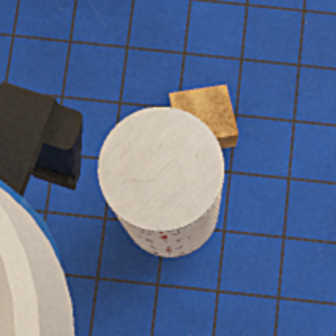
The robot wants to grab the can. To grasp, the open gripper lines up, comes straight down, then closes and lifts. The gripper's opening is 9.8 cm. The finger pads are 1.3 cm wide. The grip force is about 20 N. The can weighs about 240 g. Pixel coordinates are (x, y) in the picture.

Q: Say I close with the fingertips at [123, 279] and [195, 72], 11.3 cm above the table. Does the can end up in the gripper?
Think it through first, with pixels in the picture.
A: Way in: clear.
The fingers overlap it by 2.1 cm from their tips.
Width at the pads: 5.2 cm
Once gripped, the pads press on it head-on.
Weight: about 240 g
Center of mass: [166, 191], 0.2 cm horizontally from the middle of where it's gripped
The pads can hold that.
Answer: Yes
